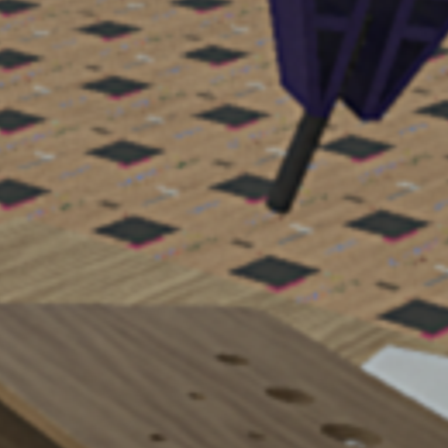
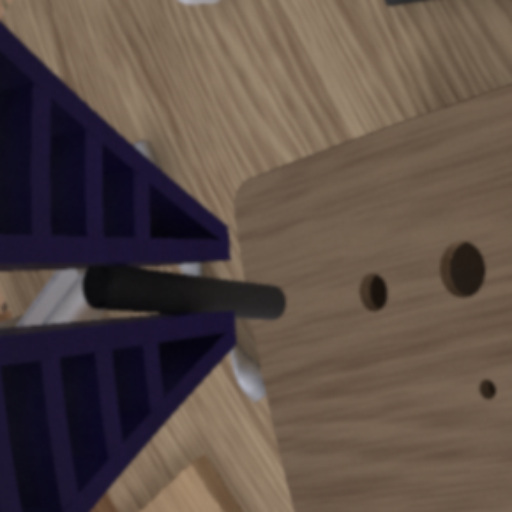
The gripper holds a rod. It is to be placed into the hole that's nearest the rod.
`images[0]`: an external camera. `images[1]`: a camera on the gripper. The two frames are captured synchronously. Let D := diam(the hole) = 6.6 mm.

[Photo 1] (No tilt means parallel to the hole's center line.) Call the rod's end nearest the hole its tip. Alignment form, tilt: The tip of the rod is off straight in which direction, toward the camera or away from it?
The tip is off straight by 10.6° away from the camera.
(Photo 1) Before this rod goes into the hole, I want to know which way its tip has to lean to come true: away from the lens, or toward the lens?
Toward the lens
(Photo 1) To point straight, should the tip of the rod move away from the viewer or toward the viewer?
toward
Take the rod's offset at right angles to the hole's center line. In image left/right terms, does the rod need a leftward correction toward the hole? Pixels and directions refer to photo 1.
Yes
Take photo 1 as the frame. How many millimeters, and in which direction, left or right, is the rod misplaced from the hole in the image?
2.6 mm, right
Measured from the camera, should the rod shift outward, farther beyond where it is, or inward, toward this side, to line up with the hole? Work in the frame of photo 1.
Outward
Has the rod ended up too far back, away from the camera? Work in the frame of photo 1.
No
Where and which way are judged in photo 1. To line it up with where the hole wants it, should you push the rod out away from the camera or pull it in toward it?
Push out
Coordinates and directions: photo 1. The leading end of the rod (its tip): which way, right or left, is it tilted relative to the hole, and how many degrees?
Left, 11.3°
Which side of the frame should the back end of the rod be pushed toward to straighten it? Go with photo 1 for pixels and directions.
Left
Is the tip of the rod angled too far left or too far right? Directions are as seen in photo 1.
Too far left
